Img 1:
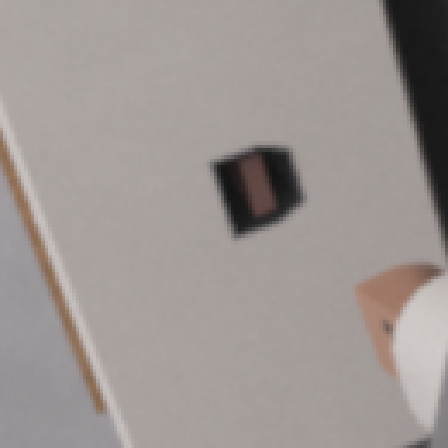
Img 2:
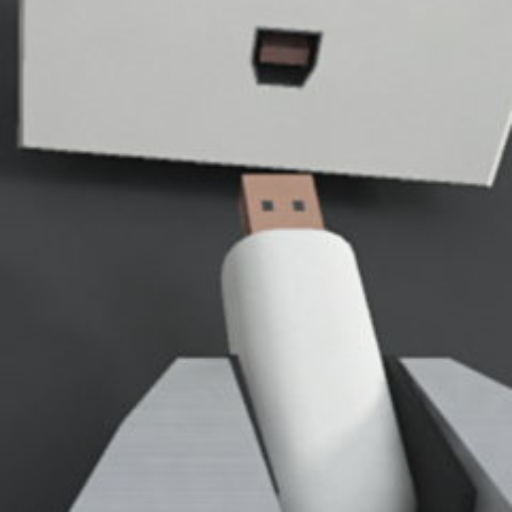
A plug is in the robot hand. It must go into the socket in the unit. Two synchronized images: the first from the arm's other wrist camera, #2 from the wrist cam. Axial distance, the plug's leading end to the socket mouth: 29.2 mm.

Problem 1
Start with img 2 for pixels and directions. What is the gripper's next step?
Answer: Swing the plug's tail end 3° to the left and 10° toward the viewer, pivoting on its leading end. Move the plug 3.8 mm to the right and 4.2 mm toward the viewer. Then slide it straight in.
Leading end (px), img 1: (402, 308)
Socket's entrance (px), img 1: (259, 187)
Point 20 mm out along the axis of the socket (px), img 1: (311, 262)
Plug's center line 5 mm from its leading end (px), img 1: (427, 324)
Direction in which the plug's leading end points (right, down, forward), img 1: [-0.36, -0.25, 0.90]
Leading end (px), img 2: (272, 197)
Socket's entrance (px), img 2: (284, 58)
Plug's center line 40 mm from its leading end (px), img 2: (326, 480)
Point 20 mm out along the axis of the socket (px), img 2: (295, 125)
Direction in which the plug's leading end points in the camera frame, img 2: [0.00, -0.72, 0.69]
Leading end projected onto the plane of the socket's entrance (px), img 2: (260, 90)
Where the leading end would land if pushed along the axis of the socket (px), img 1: (311, 192)
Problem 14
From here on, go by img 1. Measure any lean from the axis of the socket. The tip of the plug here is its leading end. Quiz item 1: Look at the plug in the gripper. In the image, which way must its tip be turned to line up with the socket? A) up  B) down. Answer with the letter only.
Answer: A
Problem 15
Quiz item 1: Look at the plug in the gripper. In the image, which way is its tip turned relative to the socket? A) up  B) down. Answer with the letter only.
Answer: B
